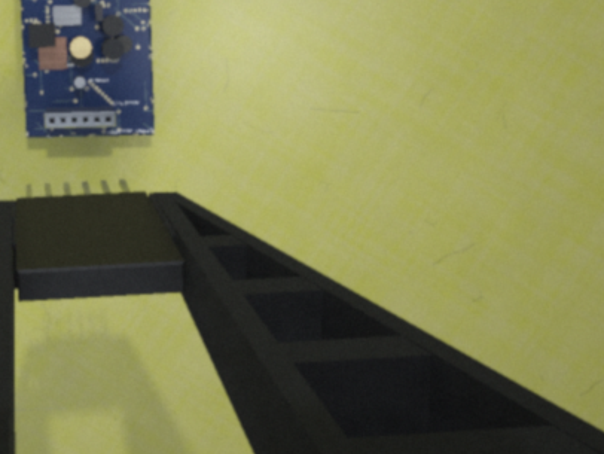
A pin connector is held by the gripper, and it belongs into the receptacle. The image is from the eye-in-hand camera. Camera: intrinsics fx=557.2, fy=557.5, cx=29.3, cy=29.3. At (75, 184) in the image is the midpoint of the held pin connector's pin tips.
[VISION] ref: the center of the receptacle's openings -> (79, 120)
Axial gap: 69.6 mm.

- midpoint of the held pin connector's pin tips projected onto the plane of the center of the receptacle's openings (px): (74, 116)
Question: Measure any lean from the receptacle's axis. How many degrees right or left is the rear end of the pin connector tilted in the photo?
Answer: 6° right.
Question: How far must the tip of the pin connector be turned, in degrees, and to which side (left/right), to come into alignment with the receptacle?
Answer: 6 degrees, right
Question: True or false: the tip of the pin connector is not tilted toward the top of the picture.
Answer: False
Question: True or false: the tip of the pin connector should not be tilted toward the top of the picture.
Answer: True
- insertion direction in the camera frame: [0.08, -0.03, 1.00]
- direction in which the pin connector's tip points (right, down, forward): [-0.03, -0.13, 0.99]
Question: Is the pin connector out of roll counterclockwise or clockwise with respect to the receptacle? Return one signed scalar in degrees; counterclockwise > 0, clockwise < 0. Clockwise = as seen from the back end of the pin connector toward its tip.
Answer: 0
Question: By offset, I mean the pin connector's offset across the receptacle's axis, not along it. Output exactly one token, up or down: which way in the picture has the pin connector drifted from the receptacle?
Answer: up
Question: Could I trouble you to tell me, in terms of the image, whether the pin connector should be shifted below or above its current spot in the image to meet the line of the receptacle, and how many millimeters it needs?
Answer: Below, 1.3 mm
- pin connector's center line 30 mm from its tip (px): (99, 276)
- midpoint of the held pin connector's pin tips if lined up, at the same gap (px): (84, 191)
